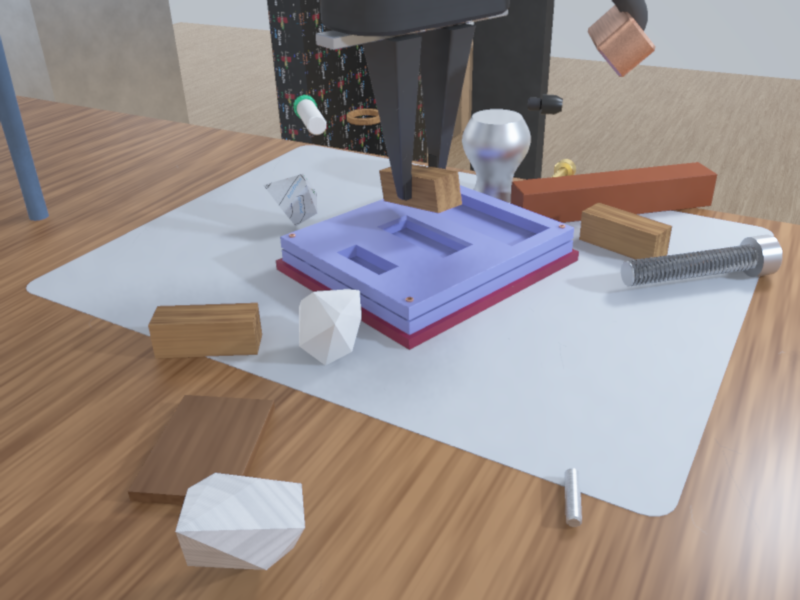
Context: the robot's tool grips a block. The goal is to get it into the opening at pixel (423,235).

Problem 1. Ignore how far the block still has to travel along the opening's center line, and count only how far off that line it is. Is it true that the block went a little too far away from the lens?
Yes
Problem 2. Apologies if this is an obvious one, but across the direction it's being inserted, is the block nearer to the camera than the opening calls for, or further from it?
further
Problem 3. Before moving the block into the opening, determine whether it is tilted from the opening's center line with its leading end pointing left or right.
Right
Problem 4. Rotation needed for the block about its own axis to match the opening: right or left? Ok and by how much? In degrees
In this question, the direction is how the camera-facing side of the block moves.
2 degrees right
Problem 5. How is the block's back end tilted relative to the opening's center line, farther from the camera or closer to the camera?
Farther
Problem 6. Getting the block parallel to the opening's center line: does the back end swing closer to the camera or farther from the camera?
Closer
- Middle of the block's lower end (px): [421, 202]
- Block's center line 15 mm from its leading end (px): [418, 180]
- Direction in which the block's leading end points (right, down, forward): [0.14, 0.90, 0.40]
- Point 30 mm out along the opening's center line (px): [423, 190]
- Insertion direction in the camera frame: [0.02, 0.86, 0.51]
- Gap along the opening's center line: 12.8 mm
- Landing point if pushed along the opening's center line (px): [421, 220]
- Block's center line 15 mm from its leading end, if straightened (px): [421, 180]
